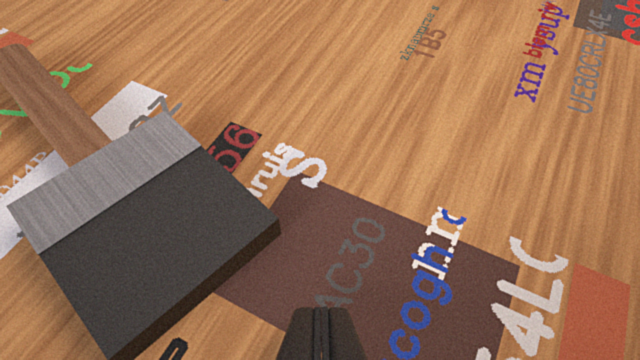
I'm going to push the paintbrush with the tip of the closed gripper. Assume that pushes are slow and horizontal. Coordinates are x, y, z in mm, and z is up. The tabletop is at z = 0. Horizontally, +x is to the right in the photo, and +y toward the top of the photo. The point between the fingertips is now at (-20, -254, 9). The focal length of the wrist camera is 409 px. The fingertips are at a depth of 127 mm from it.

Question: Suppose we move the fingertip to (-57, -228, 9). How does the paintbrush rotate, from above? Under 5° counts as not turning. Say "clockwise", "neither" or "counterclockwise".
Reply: neither
